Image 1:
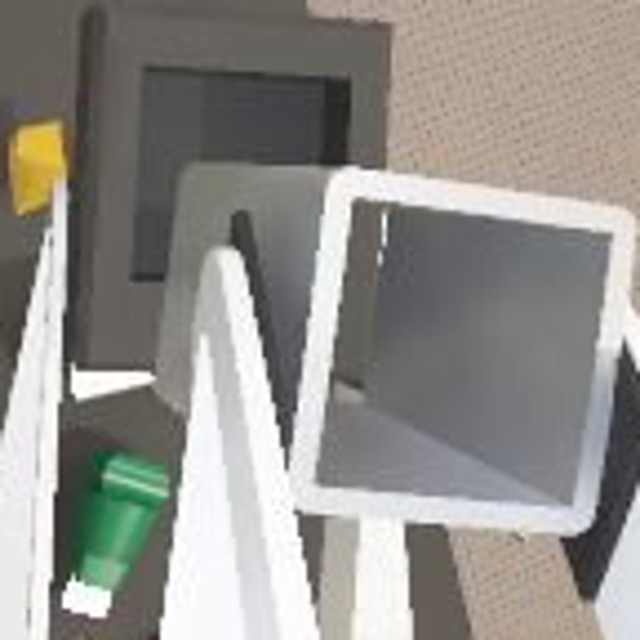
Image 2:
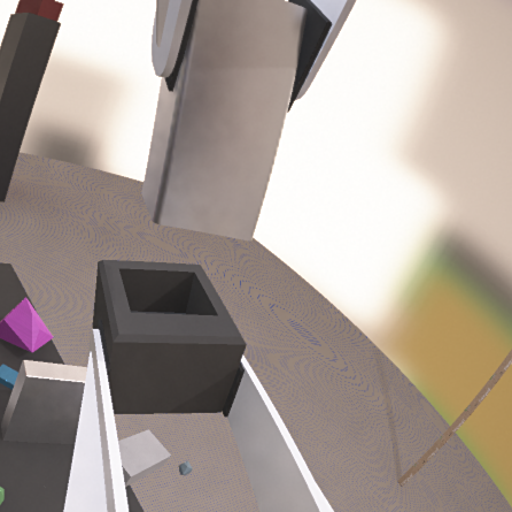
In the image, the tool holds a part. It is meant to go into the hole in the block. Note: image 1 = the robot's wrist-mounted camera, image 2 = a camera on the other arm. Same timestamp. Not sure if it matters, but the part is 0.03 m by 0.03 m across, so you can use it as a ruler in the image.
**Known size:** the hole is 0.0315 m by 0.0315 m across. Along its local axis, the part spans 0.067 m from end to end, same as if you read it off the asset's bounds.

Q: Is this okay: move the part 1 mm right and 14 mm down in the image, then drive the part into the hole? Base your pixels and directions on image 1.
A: No. That move goes the wrong way. Swing the part's back end 4° left, pivoting on its tip. Twist it 4° counterclockwise, as seen from its back end. Shift the part 1 mm right and 14 mm up in the image. Then push it straight in.
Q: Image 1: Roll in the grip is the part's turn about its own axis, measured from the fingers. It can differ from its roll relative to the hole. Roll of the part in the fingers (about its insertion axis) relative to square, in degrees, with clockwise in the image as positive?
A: 4°
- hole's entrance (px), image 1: x=242, y=179
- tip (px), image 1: x=281, y=294
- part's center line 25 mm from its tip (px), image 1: x=337, y=312
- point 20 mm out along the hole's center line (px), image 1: x=266, y=181
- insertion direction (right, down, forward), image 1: [-0.03, -0.08, 1.00]
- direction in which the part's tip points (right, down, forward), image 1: [-0.10, -0.08, 0.99]
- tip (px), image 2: x=194, y=213
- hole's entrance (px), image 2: x=166, y=290
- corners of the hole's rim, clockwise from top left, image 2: x=118, y=268, x=194, y=272, x=218, y=315, x=130, y=312
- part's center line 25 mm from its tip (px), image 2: x=211, y=134
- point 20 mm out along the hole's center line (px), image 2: x=174, y=240
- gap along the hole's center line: 35 mm
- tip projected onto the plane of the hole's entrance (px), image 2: x=175, y=311
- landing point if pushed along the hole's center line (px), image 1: x=238, y=274
